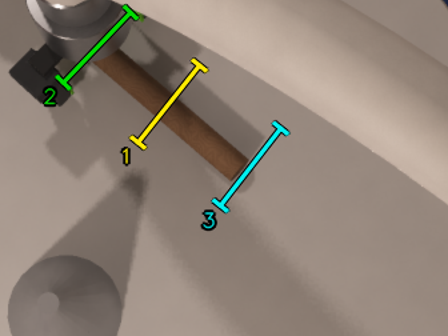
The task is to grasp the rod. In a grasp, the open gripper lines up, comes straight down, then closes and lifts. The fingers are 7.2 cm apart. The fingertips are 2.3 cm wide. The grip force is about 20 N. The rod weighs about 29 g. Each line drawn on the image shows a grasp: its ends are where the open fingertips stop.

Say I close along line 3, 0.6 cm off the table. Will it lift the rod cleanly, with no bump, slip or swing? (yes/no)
yes
